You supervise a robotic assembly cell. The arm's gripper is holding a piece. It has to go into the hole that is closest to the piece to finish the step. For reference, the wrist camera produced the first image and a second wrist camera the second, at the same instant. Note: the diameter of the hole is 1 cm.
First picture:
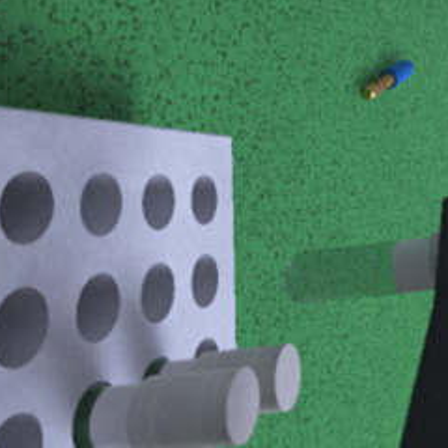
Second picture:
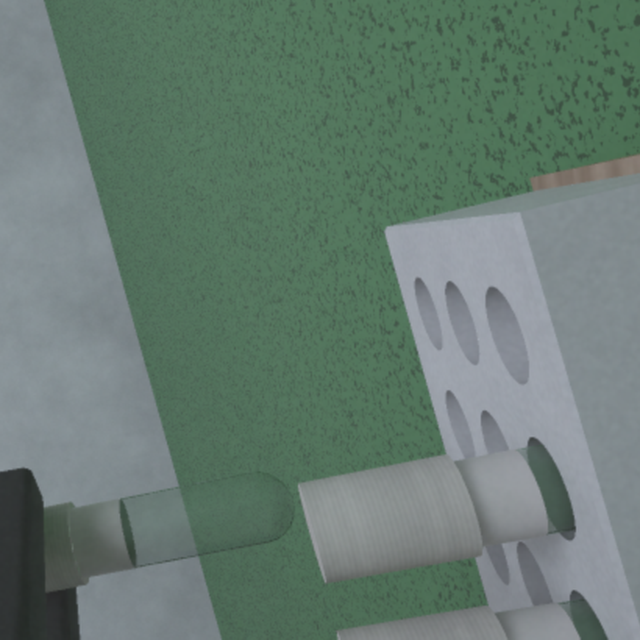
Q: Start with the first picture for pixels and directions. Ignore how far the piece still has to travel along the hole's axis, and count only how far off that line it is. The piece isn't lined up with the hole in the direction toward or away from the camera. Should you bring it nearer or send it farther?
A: Farther
